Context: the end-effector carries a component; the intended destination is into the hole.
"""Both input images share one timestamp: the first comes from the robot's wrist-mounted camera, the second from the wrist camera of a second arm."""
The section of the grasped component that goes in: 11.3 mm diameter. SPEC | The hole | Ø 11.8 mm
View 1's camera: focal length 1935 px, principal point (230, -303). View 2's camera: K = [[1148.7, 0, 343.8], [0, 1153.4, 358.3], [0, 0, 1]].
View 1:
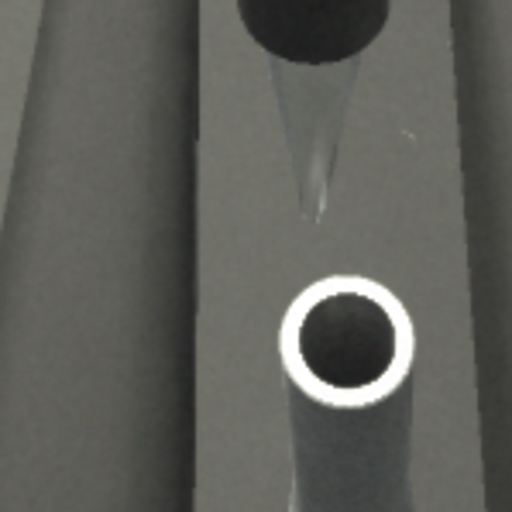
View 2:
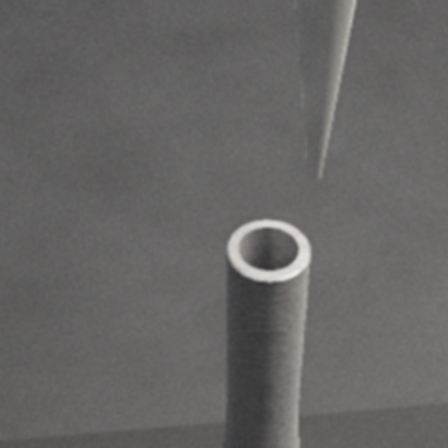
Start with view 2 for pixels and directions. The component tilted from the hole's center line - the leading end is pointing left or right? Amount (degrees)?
1 degree right

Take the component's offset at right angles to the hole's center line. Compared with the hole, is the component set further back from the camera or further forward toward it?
Further forward

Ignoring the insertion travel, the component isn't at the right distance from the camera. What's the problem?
It's too close to the camera.

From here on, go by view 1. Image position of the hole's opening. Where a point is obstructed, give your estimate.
(347, 339)

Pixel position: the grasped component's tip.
(312, 213)

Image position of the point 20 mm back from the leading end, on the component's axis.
(313, 132)

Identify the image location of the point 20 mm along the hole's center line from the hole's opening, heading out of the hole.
(345, 272)

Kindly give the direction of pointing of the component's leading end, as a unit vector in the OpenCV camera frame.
[0.03, 0.63, 0.78]

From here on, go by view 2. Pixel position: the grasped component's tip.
(314, 175)

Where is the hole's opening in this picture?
(268, 248)

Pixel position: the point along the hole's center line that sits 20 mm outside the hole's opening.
(271, 169)

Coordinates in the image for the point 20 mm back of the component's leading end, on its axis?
(320, 85)

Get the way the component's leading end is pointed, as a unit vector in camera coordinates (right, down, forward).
[-0.07, 0.61, 0.79]

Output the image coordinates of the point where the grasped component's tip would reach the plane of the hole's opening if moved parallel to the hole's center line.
(308, 255)

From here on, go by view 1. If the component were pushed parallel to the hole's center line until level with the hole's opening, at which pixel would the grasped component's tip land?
(316, 284)
